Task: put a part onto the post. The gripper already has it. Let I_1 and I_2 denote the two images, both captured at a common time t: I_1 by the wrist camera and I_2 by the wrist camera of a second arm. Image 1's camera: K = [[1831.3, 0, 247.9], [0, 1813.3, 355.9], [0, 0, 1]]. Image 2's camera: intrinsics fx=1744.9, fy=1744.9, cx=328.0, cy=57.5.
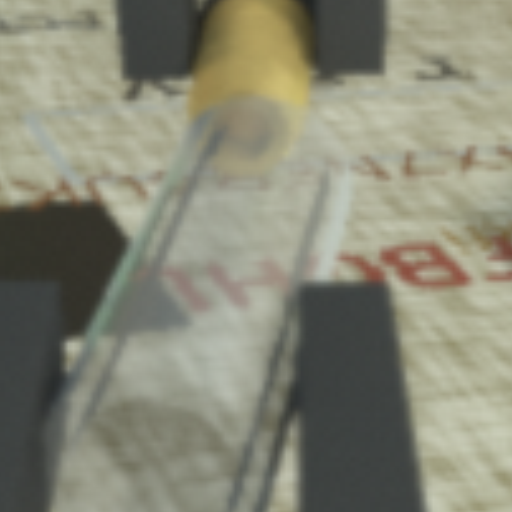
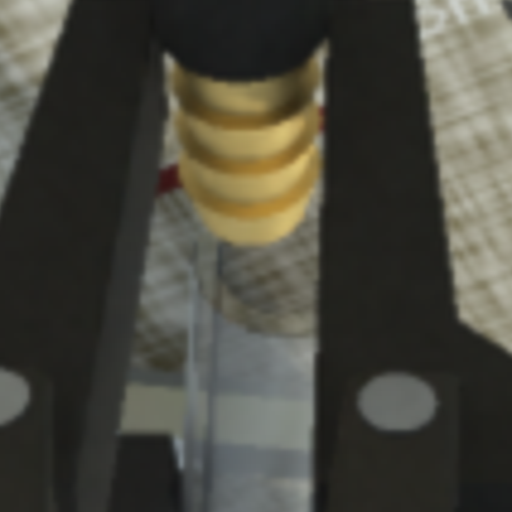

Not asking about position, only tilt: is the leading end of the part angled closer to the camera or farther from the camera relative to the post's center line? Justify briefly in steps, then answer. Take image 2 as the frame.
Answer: Leading end at (284, 260)
30 mm back along its center line: (266, 434)
If it were straight, that would be at (289, 424)
The difference has a component of 9.3 px closer to the camera
At about 8.1 px/mm, that's 9.3 / 8.1 = 1.1 mm
Its tail end leans asin(1.1 / 30) = 2° that way, so its leading end points farther from the camera
So: Farther
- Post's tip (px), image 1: (241, 134)
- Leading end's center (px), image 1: (262, 178)
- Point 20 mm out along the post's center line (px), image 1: (223, 230)
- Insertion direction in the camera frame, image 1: [0.08, -0.55, 0.83]
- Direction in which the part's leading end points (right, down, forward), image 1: [0.16, -0.51, 0.84]
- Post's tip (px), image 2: (251, 201)
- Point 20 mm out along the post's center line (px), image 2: (257, 324)
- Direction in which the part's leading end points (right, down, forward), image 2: [0.08, -0.71, -0.70]
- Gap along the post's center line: 9.4 mm
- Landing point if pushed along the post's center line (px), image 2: (282, 200)
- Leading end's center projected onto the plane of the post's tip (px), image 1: (269, 135)
